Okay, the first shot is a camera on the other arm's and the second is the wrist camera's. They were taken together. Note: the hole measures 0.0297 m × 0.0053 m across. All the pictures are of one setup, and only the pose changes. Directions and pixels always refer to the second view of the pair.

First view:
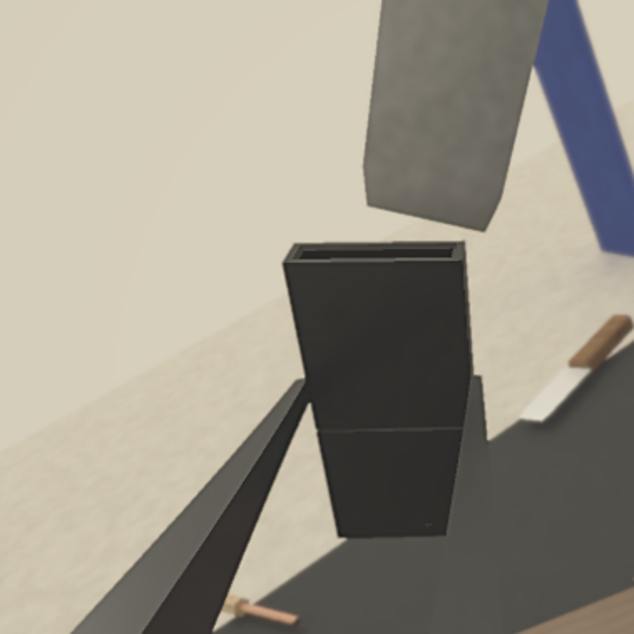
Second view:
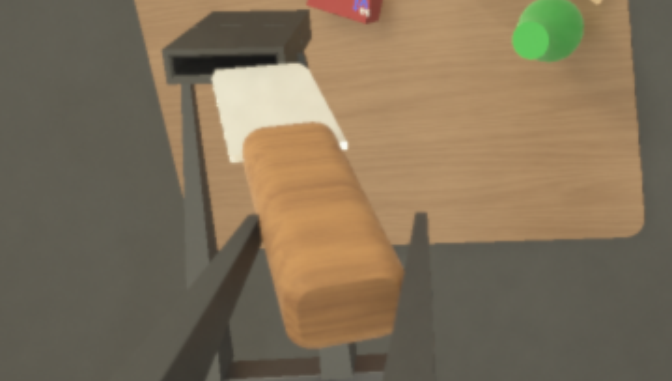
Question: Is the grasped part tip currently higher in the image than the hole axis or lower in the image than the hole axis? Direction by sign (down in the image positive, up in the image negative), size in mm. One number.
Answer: -0.5
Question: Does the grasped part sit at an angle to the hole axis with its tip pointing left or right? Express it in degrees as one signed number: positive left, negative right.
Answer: 14
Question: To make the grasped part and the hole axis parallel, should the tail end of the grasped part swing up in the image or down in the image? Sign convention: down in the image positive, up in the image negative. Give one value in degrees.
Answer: -6

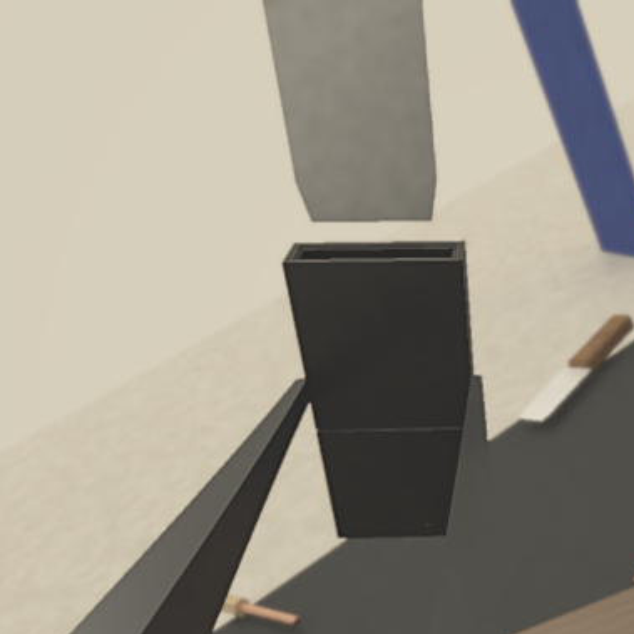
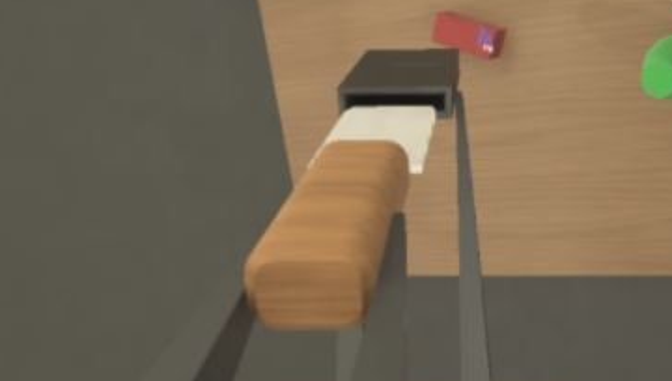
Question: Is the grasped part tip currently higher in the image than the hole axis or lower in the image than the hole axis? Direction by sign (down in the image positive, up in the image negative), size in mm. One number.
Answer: 0.0
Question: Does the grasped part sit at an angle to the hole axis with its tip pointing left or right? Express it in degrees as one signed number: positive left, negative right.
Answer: 0
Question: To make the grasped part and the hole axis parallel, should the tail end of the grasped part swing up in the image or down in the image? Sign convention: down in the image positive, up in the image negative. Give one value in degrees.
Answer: 0

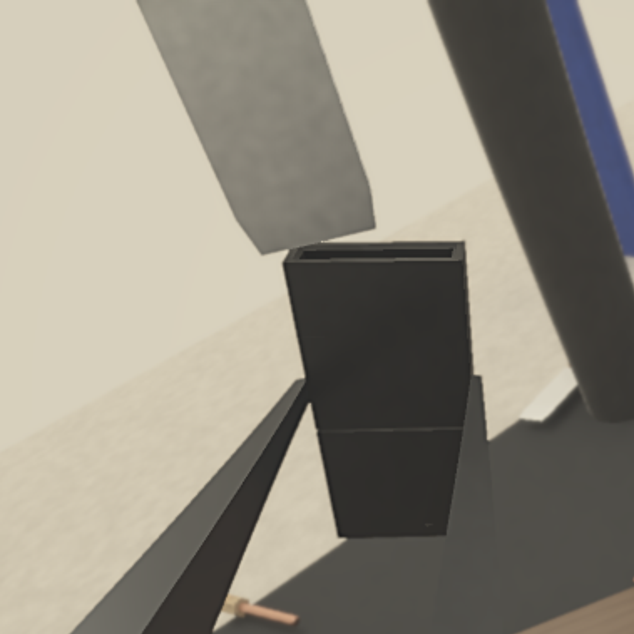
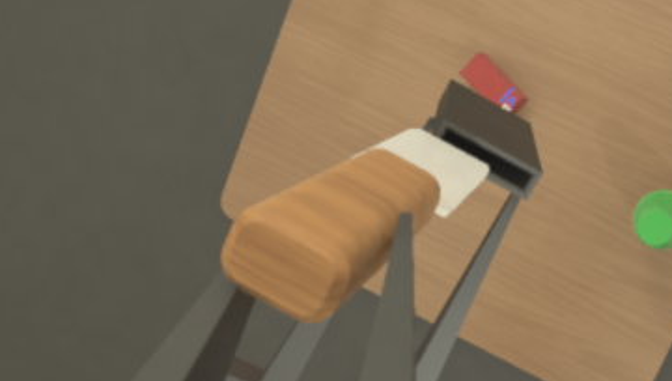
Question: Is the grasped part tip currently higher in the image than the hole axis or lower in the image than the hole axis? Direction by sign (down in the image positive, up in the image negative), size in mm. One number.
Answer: -4.4
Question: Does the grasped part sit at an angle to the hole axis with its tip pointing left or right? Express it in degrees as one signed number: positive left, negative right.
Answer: -10
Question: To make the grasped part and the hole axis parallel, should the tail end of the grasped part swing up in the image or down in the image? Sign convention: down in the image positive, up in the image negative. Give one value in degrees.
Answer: 6
